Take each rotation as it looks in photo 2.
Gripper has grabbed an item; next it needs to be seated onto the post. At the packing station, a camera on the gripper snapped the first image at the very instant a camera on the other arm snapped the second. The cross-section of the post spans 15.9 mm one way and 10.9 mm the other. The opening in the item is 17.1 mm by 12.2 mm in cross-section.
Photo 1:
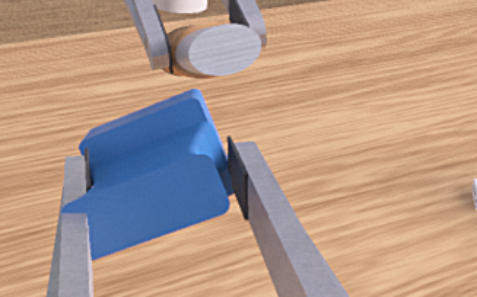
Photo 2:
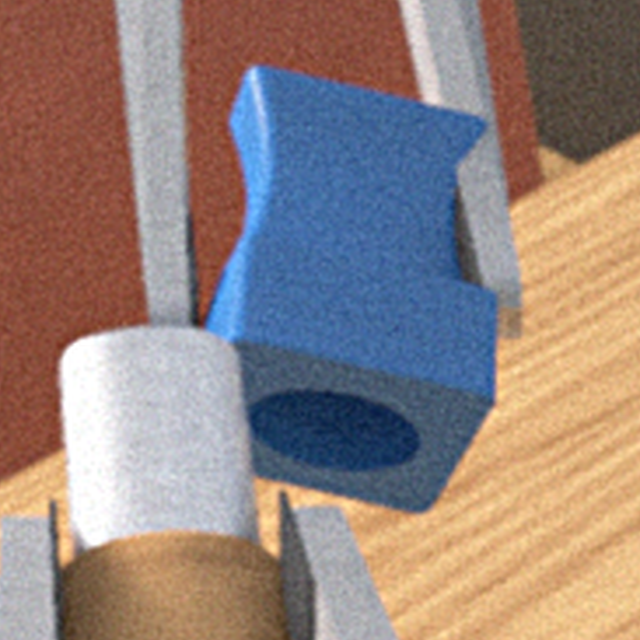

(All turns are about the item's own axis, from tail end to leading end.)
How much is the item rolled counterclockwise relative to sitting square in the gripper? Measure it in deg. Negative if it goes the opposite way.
-18
